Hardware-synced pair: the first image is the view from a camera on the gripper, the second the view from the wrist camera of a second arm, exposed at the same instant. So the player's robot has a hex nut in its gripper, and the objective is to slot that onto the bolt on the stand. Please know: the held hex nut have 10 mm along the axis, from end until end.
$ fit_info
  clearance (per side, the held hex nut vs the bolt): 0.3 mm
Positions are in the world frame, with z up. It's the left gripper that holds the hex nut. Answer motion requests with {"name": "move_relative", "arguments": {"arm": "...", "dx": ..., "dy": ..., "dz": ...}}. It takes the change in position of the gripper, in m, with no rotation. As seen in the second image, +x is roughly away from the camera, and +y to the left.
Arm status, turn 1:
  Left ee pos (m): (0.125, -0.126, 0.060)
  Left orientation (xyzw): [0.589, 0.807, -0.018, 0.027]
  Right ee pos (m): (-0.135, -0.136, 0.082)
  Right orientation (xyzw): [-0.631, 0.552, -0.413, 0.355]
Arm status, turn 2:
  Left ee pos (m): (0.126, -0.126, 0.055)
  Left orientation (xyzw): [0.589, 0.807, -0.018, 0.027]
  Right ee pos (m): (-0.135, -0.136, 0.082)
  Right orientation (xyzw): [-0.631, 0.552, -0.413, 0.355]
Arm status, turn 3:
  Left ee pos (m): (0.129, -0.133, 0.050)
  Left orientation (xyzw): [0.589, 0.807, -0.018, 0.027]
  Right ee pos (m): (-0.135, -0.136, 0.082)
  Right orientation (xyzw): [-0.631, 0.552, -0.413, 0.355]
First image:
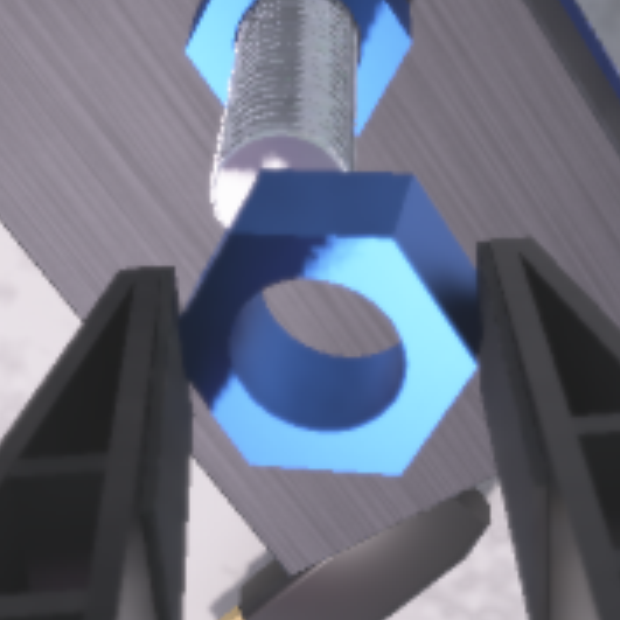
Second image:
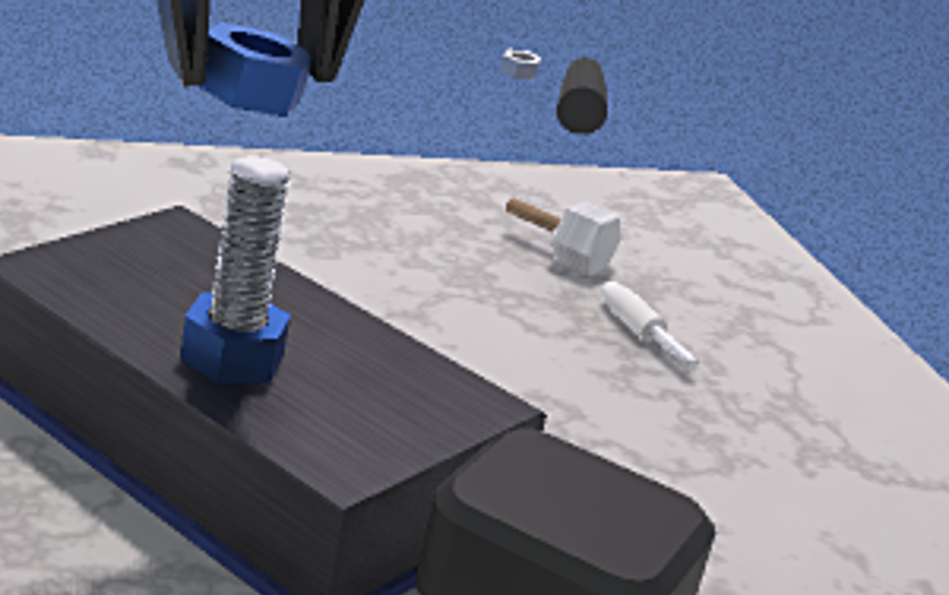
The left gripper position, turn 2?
(0.126, -0.126, 0.055)
